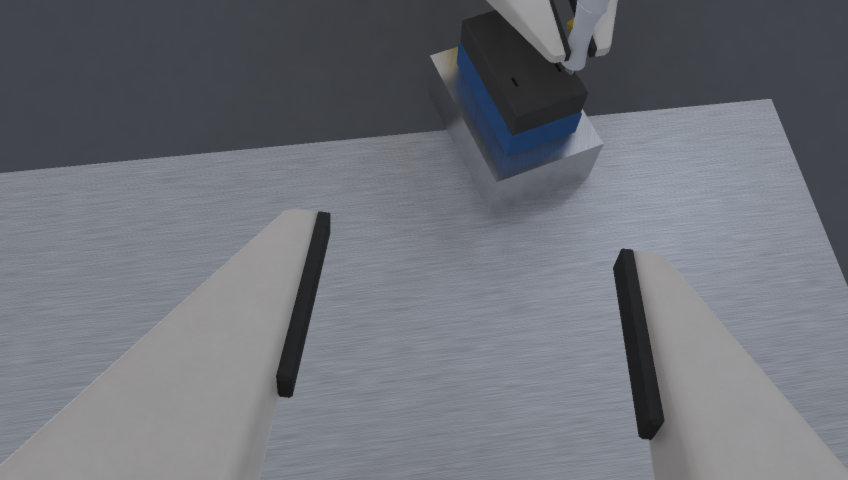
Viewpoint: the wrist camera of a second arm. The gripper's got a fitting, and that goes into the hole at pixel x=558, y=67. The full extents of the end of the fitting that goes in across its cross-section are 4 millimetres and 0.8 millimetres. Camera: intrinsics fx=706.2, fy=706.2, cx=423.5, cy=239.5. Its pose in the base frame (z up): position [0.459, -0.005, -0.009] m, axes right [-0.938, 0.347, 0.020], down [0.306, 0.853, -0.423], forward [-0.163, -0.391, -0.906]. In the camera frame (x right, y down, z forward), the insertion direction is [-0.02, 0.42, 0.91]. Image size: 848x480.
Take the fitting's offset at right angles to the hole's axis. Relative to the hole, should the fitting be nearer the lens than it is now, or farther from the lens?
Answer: Farther
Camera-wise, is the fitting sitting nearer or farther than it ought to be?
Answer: nearer
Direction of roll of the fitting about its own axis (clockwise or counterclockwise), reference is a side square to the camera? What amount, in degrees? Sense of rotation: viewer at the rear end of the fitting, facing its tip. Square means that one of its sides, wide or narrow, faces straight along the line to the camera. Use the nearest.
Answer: Hard to tell from this view: probably between 47° clockwise and 18° clockwise. I'd look again from closer, or from another side.
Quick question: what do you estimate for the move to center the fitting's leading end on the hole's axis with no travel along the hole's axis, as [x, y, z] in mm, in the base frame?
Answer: [-1.3, -8.3, 0.0]
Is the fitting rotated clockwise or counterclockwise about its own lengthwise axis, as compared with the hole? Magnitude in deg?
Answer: Can't tell exactly from this view: somewhere between 13° counterclockwise and 42° counterclockwise. A closer look or another angle would help.
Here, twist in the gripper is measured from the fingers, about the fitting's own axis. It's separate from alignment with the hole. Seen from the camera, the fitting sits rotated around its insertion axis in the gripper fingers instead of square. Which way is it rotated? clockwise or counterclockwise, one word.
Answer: counterclockwise
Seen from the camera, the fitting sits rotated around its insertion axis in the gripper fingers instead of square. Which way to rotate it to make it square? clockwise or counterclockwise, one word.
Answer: clockwise
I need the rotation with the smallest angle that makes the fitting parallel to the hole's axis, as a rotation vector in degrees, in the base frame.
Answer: [0, 1, 0]
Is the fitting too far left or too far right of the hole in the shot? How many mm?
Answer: Right, 4.2 mm
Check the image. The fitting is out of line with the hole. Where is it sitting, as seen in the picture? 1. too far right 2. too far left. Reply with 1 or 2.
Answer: 1
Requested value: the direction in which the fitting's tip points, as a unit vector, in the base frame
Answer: [0.02, 0.00, -1.00]
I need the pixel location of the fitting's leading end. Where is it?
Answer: (568,72)
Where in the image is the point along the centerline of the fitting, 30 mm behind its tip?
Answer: (587,14)
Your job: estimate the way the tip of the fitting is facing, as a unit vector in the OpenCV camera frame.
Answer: [-0.04, 0.43, 0.90]
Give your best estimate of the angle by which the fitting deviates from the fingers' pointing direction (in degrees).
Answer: 89°
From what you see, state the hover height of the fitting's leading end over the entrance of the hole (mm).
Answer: 7.6 mm
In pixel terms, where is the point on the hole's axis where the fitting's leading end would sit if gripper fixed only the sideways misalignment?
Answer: (561,54)
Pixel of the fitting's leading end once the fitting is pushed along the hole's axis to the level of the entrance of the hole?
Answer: (564,84)
